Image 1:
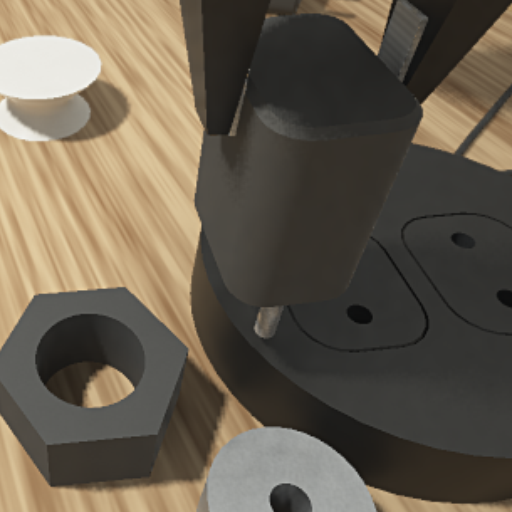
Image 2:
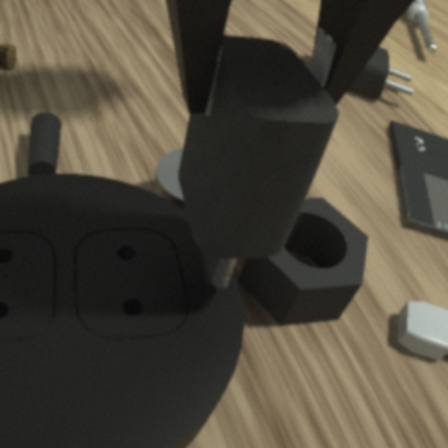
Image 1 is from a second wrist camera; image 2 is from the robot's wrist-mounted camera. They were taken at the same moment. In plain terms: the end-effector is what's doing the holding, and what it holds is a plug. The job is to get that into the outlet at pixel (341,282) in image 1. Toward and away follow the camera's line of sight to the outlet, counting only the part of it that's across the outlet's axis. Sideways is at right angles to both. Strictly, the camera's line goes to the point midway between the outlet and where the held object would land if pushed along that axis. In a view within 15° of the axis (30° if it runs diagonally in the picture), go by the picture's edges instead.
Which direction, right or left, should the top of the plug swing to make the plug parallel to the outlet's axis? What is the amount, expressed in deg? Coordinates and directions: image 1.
Right, 1°
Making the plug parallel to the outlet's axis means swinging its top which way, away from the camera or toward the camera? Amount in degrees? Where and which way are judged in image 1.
Away, 2°
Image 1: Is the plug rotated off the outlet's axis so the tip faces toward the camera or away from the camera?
Away
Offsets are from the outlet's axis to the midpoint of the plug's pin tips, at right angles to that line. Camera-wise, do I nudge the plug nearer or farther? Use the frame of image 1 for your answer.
farther
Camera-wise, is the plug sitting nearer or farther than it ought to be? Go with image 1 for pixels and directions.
nearer
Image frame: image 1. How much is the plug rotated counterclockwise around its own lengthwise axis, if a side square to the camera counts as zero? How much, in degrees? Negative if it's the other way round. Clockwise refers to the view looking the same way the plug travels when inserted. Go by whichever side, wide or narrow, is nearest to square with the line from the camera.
29
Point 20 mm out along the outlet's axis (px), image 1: (369, 222)
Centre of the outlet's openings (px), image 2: (129, 279)
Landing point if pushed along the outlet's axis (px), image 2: (210, 264)
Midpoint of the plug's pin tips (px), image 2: (212, 256)
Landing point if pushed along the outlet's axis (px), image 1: (247, 306)
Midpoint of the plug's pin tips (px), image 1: (250, 296)
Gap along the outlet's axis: 3 mm
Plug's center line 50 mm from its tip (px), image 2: (258, 108)
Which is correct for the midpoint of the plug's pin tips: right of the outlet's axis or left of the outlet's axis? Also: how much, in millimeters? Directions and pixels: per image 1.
Left, 17 mm
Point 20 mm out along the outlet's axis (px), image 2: (135, 230)
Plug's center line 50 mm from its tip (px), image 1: (298, 115)
